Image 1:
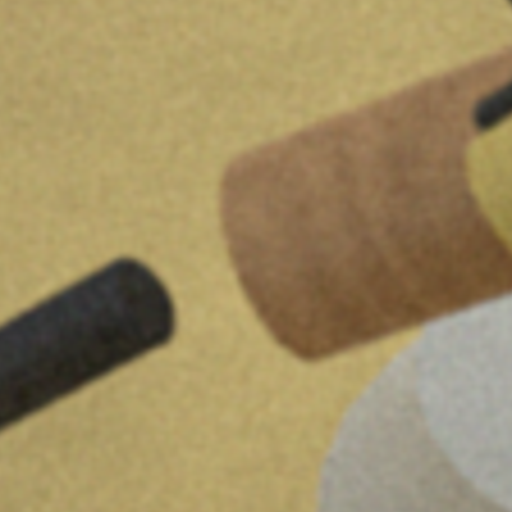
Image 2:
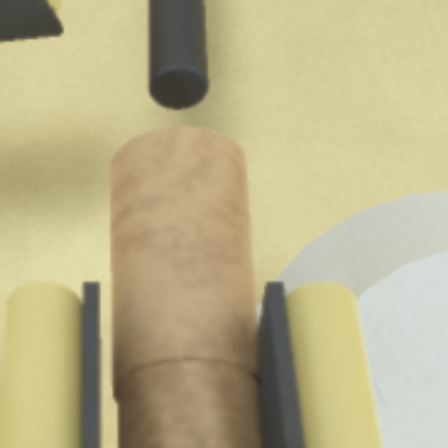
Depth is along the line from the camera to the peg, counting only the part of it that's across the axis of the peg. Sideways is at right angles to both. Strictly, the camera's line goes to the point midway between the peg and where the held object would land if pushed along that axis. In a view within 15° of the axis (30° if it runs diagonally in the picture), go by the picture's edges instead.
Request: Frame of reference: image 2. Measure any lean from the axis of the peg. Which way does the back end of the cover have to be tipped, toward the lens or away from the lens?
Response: Toward the lens
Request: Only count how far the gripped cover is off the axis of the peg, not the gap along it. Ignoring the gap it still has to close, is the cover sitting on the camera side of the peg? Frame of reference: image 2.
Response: No
